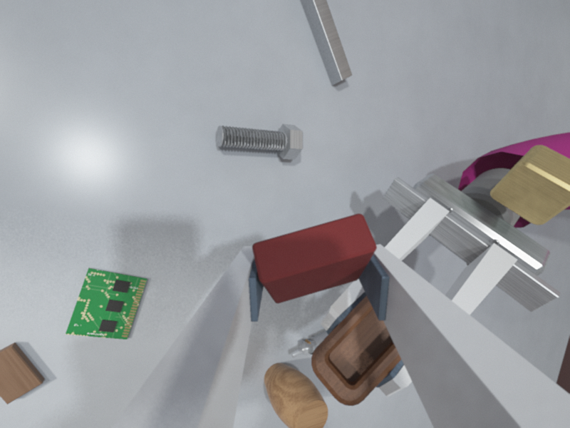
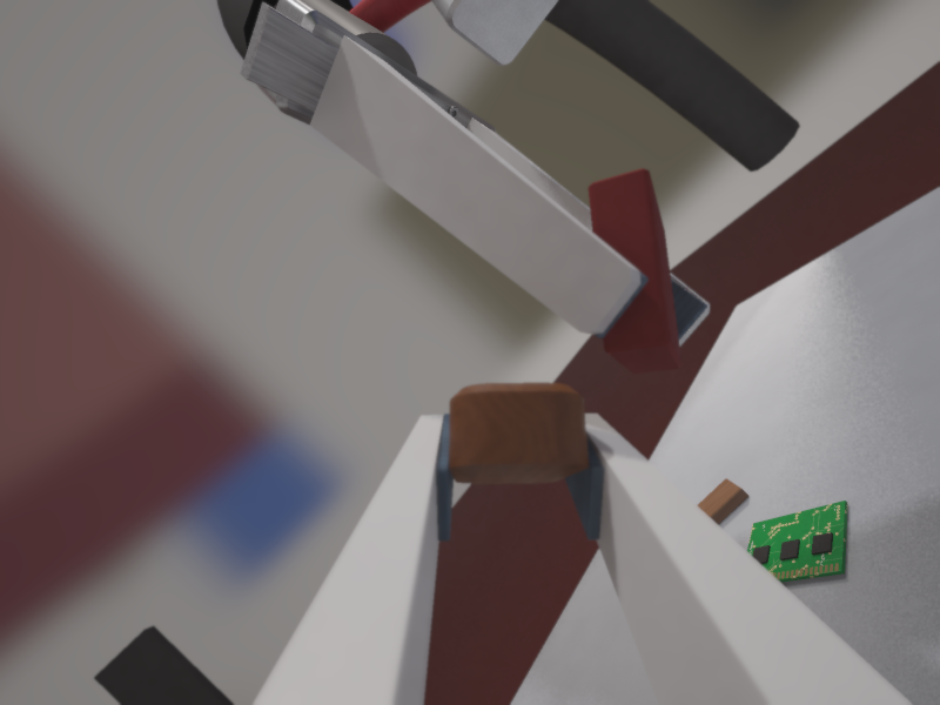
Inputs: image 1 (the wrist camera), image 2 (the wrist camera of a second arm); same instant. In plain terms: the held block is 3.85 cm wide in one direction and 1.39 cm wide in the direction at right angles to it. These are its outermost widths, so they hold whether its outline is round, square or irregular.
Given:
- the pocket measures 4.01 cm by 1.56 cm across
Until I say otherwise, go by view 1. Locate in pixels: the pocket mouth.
(370, 339)
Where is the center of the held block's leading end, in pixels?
(312, 277)
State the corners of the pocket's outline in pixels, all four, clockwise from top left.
(388, 293), (416, 319), (352, 388), (325, 358)
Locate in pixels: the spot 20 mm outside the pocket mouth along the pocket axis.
(374, 339)
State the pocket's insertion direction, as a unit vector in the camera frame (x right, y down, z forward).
[0.20, 0.36, 0.91]
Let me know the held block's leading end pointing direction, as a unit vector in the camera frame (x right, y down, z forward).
[0.08, 0.41, 0.91]
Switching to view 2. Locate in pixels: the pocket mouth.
(510, 408)
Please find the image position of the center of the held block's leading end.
(647, 361)
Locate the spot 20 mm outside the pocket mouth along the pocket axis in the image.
(507, 331)
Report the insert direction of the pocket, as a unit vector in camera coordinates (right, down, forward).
[0.01, 0.95, -0.30]
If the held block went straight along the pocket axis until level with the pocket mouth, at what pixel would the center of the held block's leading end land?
(653, 406)
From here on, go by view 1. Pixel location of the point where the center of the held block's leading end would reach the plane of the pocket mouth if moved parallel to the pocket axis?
(315, 281)
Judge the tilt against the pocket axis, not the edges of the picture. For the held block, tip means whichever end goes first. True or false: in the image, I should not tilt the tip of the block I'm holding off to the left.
True
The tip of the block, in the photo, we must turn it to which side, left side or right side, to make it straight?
right
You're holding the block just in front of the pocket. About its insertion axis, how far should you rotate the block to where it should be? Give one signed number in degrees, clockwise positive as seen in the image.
-27°
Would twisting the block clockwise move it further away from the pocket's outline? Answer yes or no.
Yes
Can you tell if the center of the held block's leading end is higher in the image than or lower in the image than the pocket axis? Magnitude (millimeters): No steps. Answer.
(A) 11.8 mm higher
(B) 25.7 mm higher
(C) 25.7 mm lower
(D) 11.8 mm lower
B
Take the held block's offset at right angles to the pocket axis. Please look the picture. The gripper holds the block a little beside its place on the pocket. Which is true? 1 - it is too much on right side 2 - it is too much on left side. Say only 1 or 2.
2
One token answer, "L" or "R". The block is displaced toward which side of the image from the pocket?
L
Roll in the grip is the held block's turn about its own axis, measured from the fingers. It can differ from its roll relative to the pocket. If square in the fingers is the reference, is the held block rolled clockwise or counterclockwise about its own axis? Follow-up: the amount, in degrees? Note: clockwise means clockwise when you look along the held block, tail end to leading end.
counterclockwise, 15°
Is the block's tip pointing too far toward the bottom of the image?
Yes
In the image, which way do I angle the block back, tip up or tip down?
Tip up
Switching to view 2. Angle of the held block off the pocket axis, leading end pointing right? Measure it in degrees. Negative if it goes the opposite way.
+1
